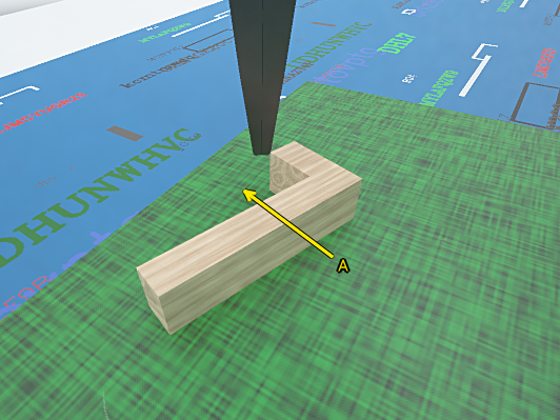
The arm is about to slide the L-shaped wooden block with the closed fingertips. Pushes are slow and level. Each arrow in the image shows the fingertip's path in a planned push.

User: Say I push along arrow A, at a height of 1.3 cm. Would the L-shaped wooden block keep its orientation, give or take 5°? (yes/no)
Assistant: no
